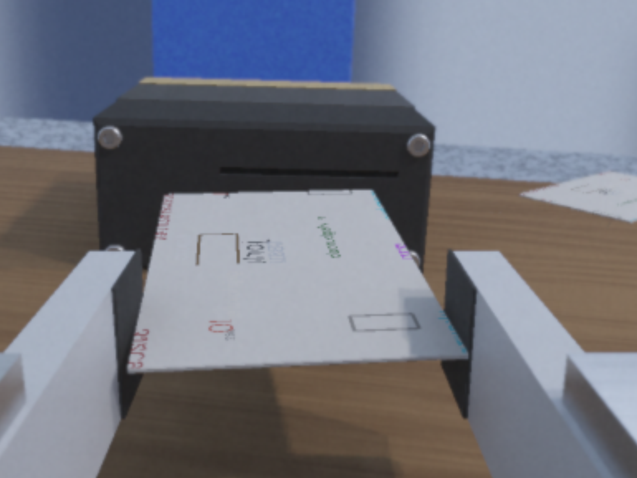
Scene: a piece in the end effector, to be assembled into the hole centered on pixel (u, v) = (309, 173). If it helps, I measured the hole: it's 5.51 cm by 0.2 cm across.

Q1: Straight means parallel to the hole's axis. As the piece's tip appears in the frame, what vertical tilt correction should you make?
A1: Tip tilted down
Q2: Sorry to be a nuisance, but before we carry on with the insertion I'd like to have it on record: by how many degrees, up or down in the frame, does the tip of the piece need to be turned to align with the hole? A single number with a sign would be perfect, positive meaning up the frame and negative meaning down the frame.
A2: -3.8°
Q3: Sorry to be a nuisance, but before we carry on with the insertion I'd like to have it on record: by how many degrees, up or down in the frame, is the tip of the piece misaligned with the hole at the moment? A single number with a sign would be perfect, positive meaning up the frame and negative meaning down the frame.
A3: +3.8°
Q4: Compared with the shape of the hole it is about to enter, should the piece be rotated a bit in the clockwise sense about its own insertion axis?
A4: Yes
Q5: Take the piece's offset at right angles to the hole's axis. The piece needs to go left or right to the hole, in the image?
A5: Right
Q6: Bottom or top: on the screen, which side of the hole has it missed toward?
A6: top
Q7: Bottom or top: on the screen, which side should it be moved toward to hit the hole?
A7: bottom
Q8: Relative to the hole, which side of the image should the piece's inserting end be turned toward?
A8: Right
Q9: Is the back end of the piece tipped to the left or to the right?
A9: right
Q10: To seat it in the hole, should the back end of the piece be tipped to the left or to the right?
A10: left
